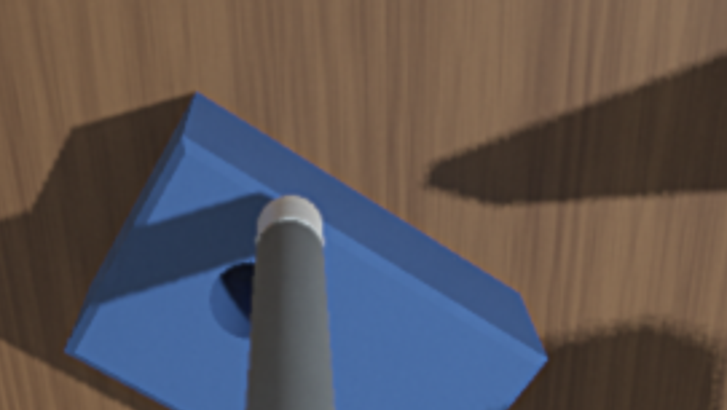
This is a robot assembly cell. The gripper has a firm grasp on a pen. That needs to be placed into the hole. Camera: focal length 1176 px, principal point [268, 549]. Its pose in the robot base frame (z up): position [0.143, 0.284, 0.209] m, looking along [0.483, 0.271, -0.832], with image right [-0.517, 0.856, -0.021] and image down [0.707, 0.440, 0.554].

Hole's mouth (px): [250, 301]
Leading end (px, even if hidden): [289, 225]
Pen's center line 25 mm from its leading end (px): [289, 292]
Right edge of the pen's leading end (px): [314, 226]
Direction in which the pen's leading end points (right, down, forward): [0.02, -0.55, 0.83]
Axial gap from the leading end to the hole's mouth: 4.8 mm
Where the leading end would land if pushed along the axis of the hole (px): [289, 214]
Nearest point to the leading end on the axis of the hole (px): [249, 314]
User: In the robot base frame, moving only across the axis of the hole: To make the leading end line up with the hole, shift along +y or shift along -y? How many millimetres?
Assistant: 1.9 mm +y
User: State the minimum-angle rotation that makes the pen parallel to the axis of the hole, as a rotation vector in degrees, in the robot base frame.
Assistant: [0, 0, 0]
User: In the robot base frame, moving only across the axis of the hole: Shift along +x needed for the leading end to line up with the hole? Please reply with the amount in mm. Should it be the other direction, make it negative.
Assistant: 14.1
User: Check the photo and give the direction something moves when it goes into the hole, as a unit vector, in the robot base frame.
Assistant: [0.00, 0.00, -1.00]
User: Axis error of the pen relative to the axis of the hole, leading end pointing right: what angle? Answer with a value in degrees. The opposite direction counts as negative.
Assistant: -0.3
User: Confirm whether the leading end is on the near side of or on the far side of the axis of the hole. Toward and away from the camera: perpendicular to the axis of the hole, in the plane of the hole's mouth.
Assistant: Near side
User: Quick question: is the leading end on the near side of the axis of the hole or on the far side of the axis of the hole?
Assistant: Near side
